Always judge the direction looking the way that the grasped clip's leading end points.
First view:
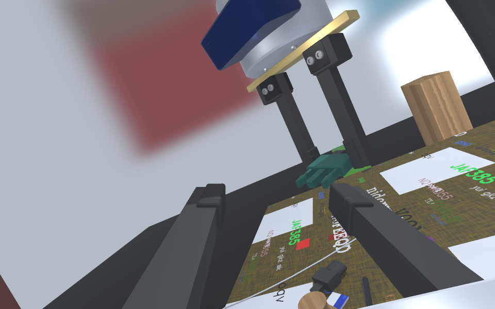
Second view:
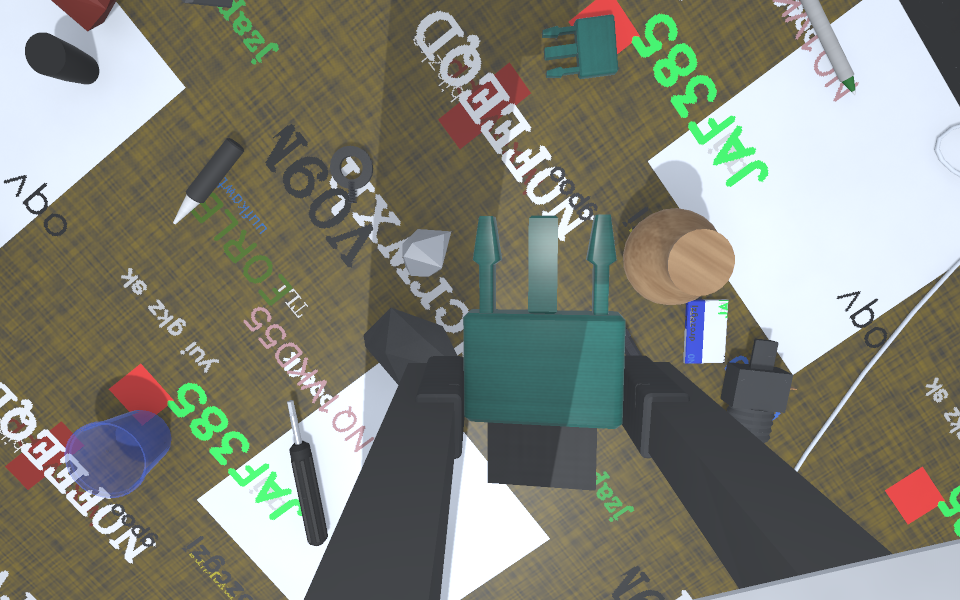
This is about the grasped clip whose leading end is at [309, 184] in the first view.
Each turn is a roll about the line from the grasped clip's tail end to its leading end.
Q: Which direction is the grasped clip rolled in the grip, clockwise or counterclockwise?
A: counterclockwise

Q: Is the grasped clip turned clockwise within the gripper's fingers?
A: no
